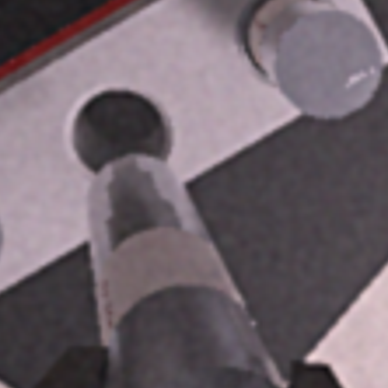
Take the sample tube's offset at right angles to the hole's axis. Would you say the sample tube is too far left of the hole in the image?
No
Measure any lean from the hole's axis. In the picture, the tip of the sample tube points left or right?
left
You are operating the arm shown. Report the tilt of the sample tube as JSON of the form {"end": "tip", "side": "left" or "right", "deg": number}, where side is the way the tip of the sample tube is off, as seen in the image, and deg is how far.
{"end": "tip", "side": "left", "deg": 6}
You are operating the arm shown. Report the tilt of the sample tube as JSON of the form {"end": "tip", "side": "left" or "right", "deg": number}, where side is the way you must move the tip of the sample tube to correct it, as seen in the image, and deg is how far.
{"end": "tip", "side": "right", "deg": 6}
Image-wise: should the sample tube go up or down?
Up
